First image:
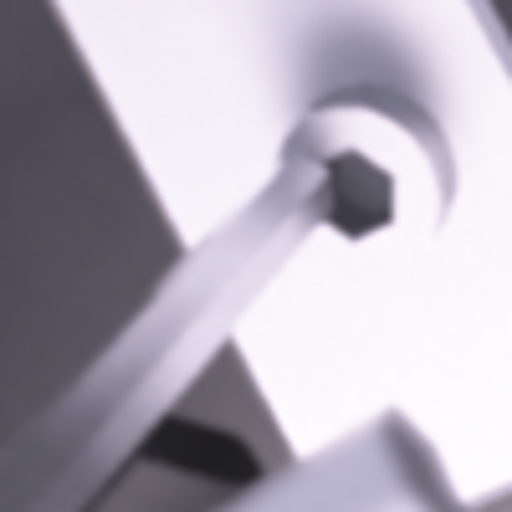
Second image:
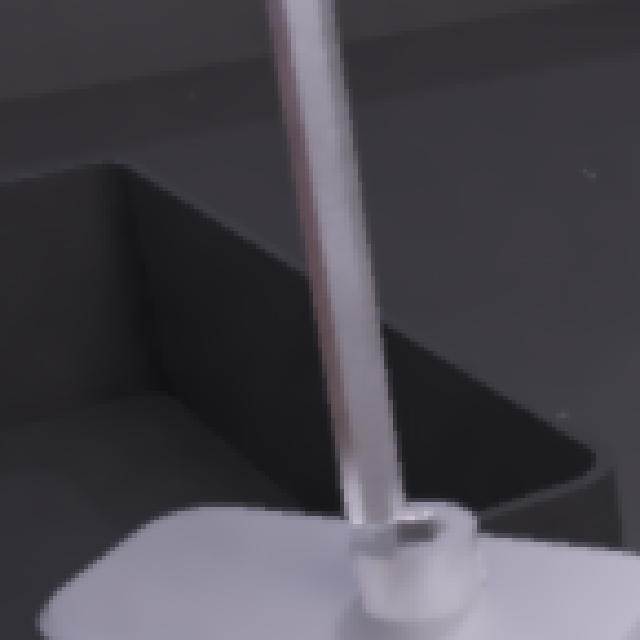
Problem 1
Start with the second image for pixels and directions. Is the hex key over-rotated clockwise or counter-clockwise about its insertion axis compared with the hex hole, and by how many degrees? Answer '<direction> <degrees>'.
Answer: counter-clockwise 6
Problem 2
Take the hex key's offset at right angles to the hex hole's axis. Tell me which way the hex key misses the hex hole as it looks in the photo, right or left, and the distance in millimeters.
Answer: Left, 2.3 millimeters
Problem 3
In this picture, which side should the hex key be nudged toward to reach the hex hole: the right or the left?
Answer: It should be nudged toward the right.
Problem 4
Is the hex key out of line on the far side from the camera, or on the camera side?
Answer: On the camera side, 0.6 mm.
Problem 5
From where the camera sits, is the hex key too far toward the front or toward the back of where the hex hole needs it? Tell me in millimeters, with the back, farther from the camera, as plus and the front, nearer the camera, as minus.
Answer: -0.6 mm
